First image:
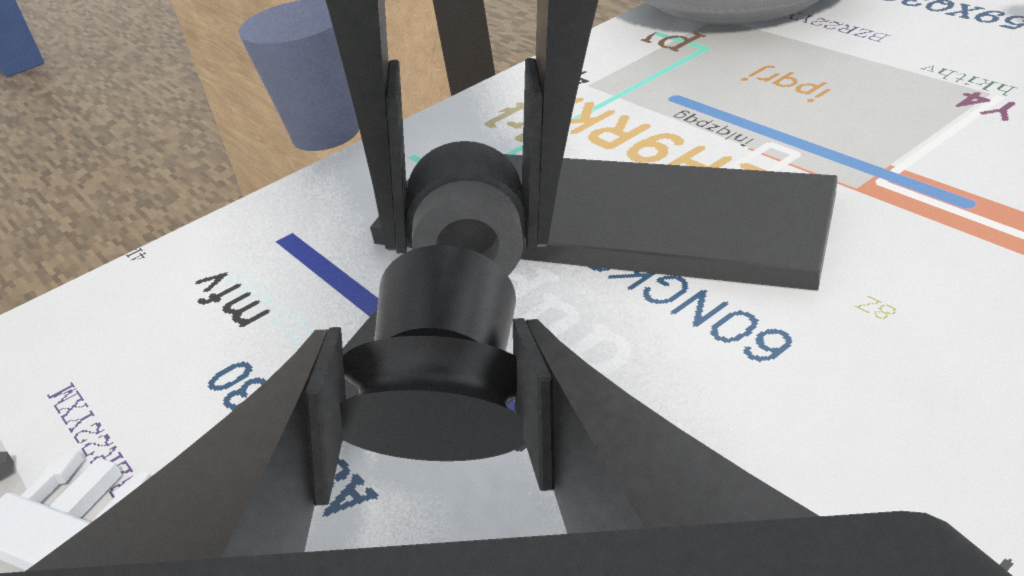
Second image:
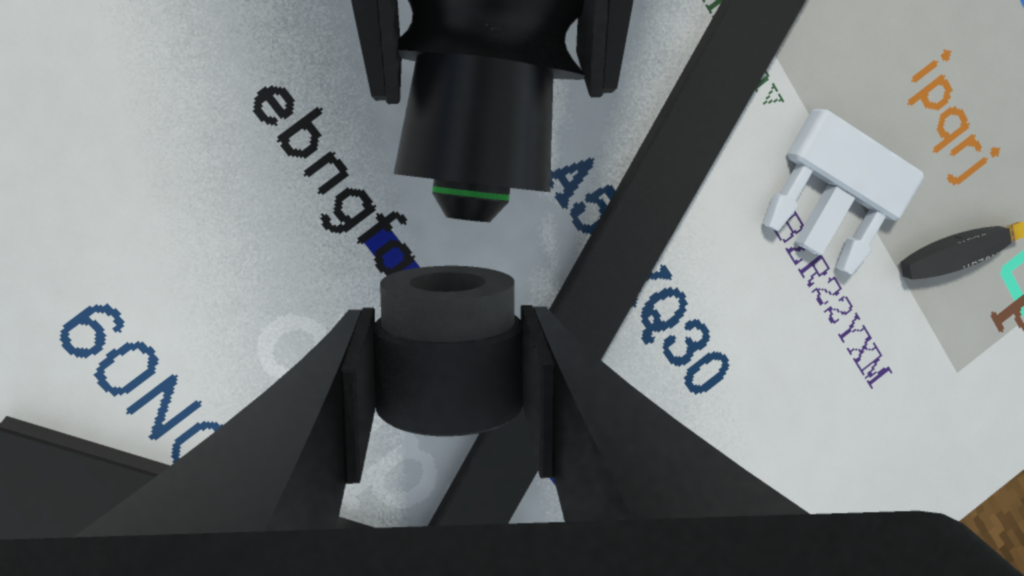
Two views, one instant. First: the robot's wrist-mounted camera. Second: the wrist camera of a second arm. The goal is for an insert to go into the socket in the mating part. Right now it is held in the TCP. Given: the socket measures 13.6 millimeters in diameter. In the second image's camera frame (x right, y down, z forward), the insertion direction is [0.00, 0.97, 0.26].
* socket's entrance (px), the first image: x=467, y=246
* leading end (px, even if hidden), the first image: x=450, y=275
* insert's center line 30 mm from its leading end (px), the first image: x=433, y=387
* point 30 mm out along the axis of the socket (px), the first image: x=472, y=331
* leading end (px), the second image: x=468, y=219
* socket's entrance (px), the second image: x=447, y=281
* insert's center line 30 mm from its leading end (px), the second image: x=487, y=44
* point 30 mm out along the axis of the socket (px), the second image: x=445, y=109
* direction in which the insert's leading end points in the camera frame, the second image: [-0.11, 0.99, 0.11]
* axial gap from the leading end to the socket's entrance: 11.1 mm
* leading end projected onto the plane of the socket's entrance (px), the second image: x=468, y=281
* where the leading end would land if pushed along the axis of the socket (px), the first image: x=450, y=246
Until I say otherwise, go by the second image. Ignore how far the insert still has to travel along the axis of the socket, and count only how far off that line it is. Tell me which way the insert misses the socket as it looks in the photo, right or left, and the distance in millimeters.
Right, 3.7 millimeters
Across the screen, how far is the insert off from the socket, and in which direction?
3.7 mm to the right
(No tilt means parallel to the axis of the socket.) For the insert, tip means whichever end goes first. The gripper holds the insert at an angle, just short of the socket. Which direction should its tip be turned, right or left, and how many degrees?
Right, 7 degrees
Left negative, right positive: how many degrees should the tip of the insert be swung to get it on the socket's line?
7°
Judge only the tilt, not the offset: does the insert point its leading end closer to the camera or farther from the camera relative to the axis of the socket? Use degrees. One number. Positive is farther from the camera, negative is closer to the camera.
-8
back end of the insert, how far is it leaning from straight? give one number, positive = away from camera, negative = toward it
+8°
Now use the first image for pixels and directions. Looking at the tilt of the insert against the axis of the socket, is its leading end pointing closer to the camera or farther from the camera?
closer
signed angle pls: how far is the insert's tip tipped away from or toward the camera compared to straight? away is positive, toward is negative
-8°
